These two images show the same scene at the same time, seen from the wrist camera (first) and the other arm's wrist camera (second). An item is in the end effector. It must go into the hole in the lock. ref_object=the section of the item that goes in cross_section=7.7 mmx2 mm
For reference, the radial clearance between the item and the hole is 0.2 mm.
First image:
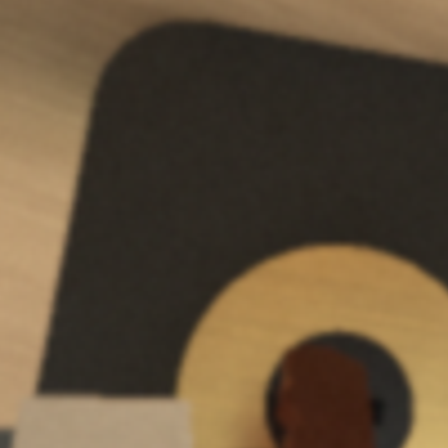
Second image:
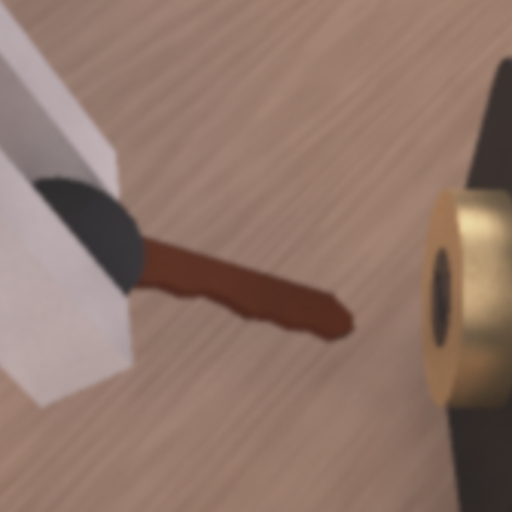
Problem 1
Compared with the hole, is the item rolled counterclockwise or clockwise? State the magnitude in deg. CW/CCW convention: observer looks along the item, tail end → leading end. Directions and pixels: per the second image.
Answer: clockwise, 3 degrees
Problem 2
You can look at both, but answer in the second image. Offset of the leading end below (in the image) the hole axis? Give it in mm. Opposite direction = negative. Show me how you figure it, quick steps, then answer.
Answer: Leading end at (350, 326), hole at (440, 297)
Gap along the axis ≈ 12.2 mm
Pushed straight in, it lands at (441, 328)
Its miss has a component of 31.2 px down in the image
Scale that way ≈ 7.5 px/mm
Offset = 31.2 / 7.5 = 4.2 mm
Answer: 4.2
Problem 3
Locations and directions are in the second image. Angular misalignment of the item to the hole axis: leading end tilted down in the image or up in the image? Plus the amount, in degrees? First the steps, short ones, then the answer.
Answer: Leading end at (350, 326)
30 mm back along its center line: (145, 266)
If it were straight, that would be at (126, 321)
The difference has a component of 54.8 px up in the image
At about 7.73 px/mm, that's 54.8 / 7.73 = 7.1 mm
Its tail end leans asin(7.1 / 30) = 14° that way, so its leading end points down in the image
Answer: down, 14 degrees
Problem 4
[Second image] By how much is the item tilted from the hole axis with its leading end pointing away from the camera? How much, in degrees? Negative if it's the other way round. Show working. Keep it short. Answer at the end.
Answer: If it were straight, the item would be seen about 83° from end-on
It's seen about 63° from end-on
Its tail end leans 83 - 63 = 20° towards the camera, so its leading end points away from the camera
Answer: 20
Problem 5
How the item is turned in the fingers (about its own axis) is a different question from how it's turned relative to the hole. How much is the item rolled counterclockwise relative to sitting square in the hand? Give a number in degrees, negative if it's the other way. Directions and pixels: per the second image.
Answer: -12
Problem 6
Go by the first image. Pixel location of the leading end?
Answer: (317, 357)
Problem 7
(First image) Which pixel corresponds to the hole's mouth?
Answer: (339, 406)
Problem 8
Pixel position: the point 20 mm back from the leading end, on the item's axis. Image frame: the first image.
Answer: (320, 432)
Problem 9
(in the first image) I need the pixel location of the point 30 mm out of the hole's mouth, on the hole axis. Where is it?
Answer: (387, 357)
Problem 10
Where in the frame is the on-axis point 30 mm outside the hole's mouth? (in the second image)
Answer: (217, 292)
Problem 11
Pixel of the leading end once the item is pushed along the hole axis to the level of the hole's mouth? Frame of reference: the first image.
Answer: (302, 377)
